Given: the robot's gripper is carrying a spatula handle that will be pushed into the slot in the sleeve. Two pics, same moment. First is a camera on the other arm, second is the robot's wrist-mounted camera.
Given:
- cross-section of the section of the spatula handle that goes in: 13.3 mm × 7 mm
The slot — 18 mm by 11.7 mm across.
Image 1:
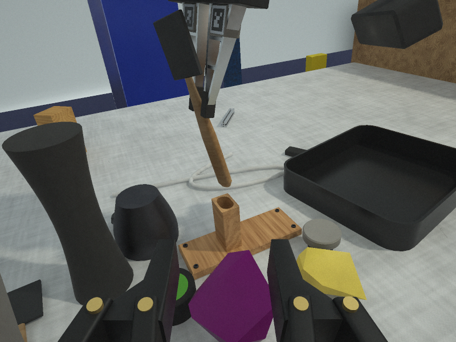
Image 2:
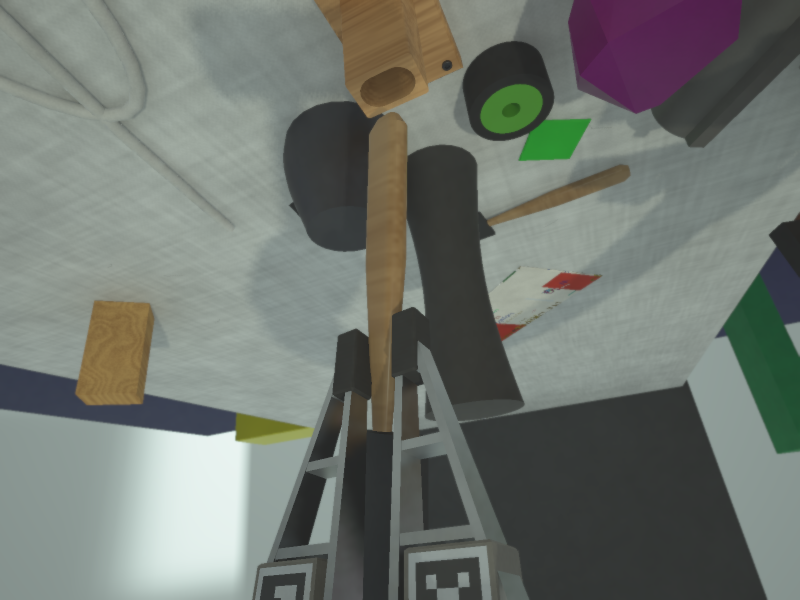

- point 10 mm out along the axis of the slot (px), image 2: [390, 111]
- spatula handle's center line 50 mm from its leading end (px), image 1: [206, 128]
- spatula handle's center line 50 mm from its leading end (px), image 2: [385, 284]
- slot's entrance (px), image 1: [224, 202]
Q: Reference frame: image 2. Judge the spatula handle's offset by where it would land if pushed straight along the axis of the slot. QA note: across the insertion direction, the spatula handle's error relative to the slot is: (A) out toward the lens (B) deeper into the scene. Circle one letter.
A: A
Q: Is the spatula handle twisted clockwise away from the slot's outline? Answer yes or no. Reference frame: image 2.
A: No
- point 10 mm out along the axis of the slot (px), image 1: [223, 192]
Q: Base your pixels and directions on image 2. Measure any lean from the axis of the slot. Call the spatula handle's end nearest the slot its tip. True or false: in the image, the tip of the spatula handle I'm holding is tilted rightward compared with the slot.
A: True
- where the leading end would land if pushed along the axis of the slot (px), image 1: [228, 201]
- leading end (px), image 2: [388, 119]
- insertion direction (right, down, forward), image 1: [0.08, 0.86, 0.51]
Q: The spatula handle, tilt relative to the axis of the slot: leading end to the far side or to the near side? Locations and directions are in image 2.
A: near side
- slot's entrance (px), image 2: [387, 87]
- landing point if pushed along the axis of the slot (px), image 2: [384, 81]
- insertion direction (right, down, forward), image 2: [-0.10, -0.90, 0.42]
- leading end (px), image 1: [226, 185]
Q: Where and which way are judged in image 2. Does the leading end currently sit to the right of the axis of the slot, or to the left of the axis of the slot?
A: left
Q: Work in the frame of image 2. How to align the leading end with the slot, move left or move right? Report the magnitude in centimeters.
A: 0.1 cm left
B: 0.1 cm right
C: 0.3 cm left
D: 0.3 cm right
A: B
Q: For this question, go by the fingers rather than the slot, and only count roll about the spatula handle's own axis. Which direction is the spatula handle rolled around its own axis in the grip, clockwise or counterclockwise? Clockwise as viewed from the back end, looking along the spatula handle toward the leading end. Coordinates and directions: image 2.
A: counterclockwise
